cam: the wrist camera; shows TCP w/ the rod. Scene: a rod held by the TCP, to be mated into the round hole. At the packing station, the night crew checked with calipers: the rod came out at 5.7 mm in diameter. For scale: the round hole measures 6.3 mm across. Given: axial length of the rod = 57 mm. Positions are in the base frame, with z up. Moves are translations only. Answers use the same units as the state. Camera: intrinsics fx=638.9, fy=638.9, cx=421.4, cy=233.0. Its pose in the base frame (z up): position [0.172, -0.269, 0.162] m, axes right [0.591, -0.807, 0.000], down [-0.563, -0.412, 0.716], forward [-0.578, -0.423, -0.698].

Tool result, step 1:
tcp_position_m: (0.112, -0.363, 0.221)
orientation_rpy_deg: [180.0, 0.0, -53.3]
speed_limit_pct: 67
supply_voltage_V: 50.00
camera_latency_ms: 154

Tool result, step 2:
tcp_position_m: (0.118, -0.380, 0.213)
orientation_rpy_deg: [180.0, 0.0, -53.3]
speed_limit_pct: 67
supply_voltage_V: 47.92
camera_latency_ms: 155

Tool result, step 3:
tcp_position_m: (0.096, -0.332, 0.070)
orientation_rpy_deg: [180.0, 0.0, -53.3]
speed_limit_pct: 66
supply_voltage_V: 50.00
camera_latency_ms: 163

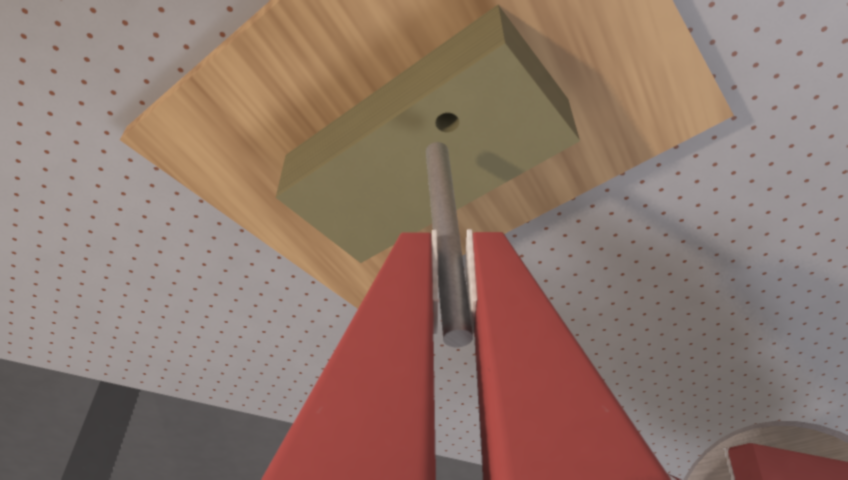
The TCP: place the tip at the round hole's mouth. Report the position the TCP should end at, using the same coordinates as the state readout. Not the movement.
(0.099, -0.333, 0.061)

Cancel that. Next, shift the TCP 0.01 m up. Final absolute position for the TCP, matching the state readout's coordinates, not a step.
(0.096, -0.332, 0.080)

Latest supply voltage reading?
50.00 V
